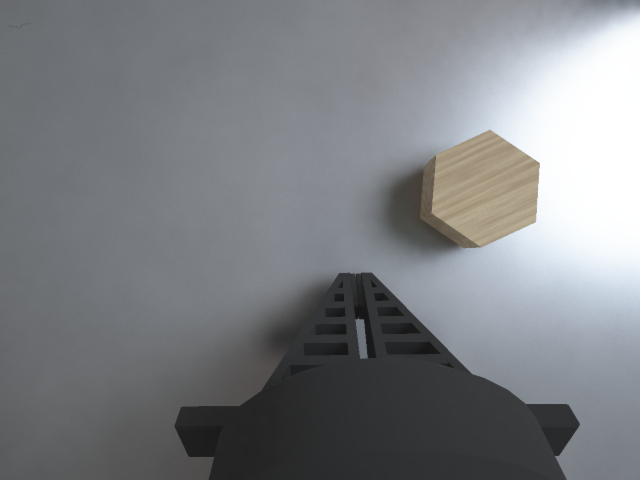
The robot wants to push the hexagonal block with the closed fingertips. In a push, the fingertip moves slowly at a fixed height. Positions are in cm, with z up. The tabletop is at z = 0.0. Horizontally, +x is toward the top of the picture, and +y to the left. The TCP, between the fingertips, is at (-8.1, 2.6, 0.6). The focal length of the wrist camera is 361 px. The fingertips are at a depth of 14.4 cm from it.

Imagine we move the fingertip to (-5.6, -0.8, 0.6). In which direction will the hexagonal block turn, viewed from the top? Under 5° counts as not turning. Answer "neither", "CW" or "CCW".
neither

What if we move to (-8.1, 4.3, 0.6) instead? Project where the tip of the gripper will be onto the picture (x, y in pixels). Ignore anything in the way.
(313, 279)
